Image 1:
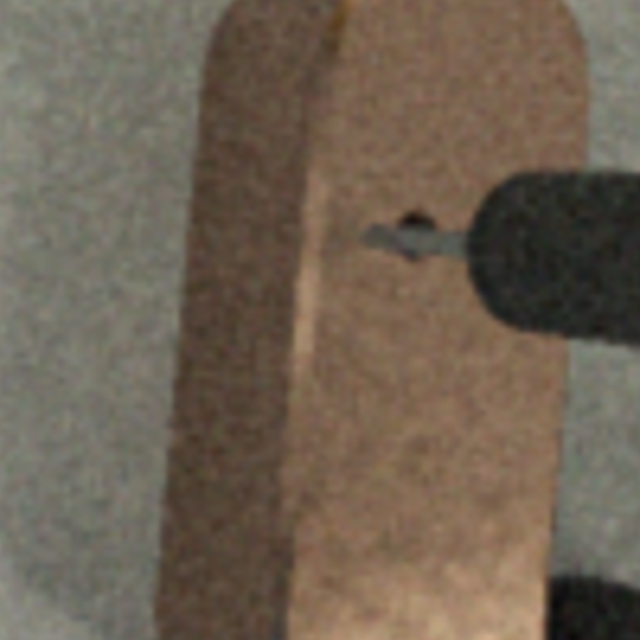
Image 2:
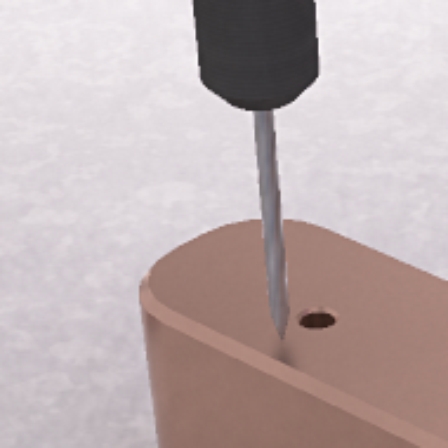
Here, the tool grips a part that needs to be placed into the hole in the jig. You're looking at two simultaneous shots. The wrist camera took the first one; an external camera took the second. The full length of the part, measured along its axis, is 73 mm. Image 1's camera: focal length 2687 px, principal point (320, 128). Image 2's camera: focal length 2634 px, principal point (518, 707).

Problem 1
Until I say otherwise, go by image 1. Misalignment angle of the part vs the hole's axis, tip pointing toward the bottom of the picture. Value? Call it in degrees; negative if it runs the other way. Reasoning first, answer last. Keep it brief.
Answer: Tip at (357, 236)
30 mm back along its center line: (569, 253)
If it were straight, that would be at (565, 254)
The difference has a component of 1.1 px toward the top of the picture
At about 16.54 px/mm, that's 1.1 / 16.54 = 0.1 mm
Its tail end leans asin(0.1 / 30) = 0° that way
=> 0
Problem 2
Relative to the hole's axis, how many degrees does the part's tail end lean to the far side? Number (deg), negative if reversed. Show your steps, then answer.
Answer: If it were straight, the part would be seen about 25° from end-on
It's seen about 25° from end-on
Its tail end leans 25 - 25 = 0°
=> 0
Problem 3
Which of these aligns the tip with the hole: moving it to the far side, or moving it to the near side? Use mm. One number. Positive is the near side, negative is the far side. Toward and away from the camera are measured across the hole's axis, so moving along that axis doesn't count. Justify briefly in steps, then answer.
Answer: Image 1: tip at (357, 236), hole at (419, 236)
Image 2: tip at (282, 339), hole at (317, 317)
Let g be the gap along the axis, d the offset away from image 1's camera, and s the offset downward in image 1
s ≈ 0.4 mm
In image 1 it looks -4.4 mm out along the axis: 0.44 g + 0.9 d = -4.4
In image 2 it looks -1.7 mm out along the axis: 0.86 g + 0.35 d - 0.37 s = -1.7
Solving: g = 0.2 mm, d = -5.0 mm
=> -5.0
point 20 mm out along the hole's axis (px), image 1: (555, 247)
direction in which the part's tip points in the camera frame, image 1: [-0.42, 0.00, 0.91]
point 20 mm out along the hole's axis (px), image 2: (301, 119)
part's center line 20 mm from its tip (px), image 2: (265, 138)
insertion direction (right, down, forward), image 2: [0.02, 0.78, 0.63]
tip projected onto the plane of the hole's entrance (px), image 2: (282, 340)
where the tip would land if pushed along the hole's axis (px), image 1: (356, 236)
